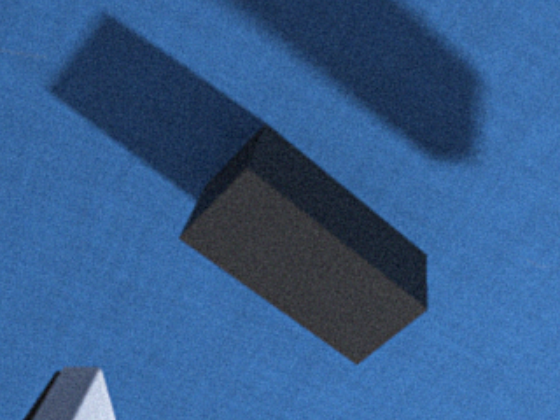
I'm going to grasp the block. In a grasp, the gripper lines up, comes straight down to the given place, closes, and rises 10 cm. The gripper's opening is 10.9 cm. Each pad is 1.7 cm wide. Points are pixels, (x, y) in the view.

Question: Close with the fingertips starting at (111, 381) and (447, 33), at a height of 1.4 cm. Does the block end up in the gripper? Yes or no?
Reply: Yes
